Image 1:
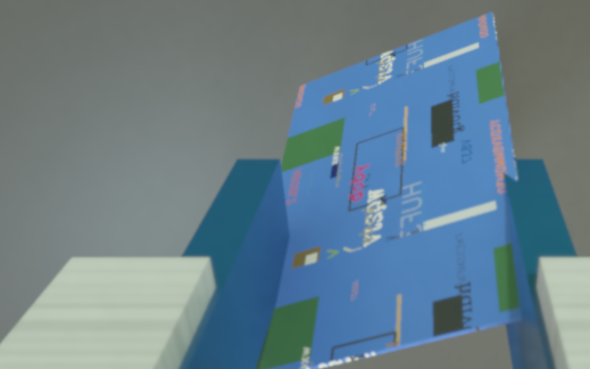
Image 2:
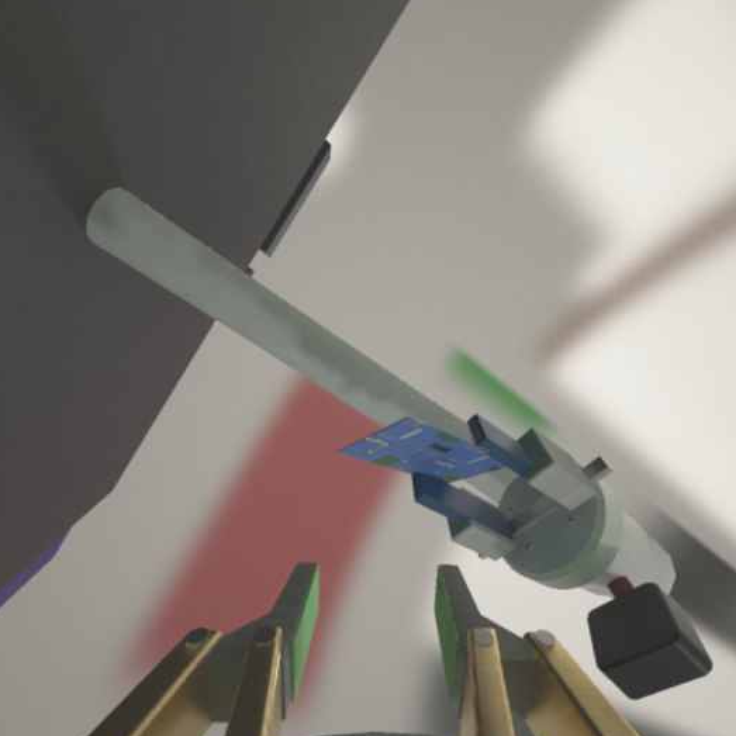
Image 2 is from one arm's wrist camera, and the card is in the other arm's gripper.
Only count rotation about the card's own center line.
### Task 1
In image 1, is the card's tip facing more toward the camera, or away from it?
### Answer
away
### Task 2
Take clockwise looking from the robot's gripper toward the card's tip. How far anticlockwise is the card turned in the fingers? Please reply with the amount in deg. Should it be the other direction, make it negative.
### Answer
+24
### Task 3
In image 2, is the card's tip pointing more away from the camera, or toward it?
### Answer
toward
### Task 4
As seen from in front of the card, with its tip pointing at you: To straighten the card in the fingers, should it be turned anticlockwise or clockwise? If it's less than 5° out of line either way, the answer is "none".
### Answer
anticlockwise
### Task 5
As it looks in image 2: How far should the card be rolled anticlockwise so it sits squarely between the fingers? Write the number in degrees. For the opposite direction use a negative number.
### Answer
+24
